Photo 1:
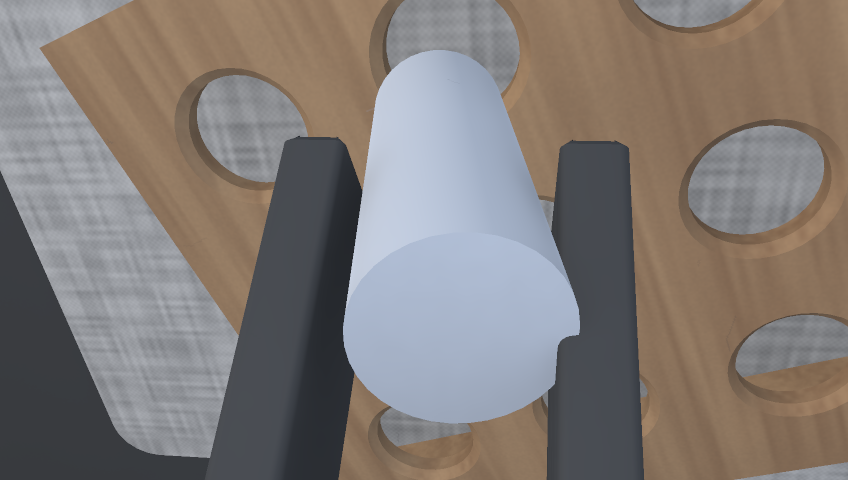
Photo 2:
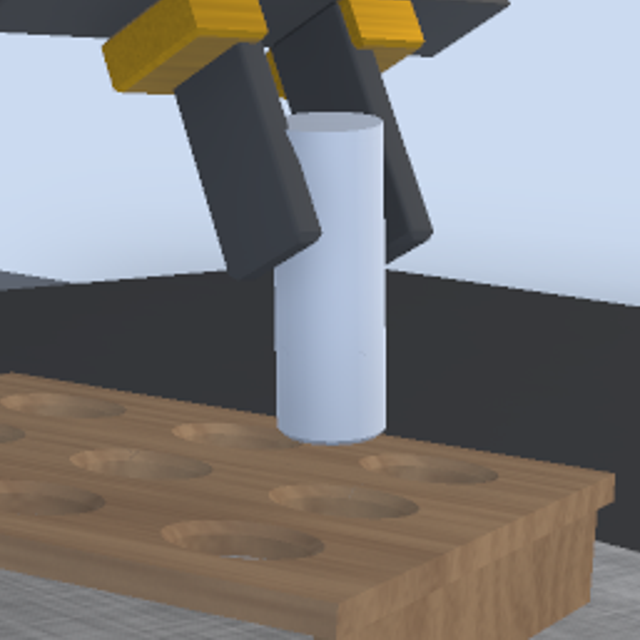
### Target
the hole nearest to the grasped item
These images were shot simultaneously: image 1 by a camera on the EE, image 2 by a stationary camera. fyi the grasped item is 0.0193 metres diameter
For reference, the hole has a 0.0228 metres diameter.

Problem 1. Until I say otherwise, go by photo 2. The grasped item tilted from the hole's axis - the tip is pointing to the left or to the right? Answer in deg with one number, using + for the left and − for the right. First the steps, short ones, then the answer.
Tip at [331, 429]
50 mm back along its center line: [327, 152]
If it were straight, that would be at [353, 148]
The difference has a component of 25.1 px to the left
At about 5.75 px/mm, that's 25.1 / 5.75 = 4.4 mm
Its back end leans asin(4.4 / 50) = 5° that way, so its tip points to the right
Final answer: -5
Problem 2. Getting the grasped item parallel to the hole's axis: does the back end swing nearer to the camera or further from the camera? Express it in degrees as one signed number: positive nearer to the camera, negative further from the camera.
-8
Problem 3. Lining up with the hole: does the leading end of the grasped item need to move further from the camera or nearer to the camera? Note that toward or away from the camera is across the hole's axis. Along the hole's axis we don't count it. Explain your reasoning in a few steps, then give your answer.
Photo 2: tip at [331, 429], hole at [343, 501]
Photo 1: tip at [438, 112], hole at [448, 58]
Let g be the gap along the axis, d the offset away from photo 2's camera, and s the offset to the right in photo 2
s ≈ -3.0 mm
In photo 2 it looks 12.2 mm out along the axis: 0.98 g + 0.2 d = 12.2
In photo 1 it looks 7.8 mm out along the axis: 0.31 g + 0.87 d - 0.39 s = 7.8
Solving: g = 11.7 mm, d = 3.4 mm
Final answer: Nearer
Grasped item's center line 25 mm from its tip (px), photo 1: [445, 180]
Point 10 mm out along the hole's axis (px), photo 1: [441, 78]
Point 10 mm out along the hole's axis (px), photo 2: [347, 444]
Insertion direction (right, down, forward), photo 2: [-0.07, 1.00, 0.03]
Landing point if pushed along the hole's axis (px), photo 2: [326, 495]
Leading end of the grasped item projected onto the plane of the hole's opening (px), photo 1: [447, 86]
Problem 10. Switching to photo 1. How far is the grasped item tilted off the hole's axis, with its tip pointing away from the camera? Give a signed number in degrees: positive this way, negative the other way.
5
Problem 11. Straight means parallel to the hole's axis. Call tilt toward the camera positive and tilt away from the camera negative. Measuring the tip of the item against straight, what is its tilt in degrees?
-5°
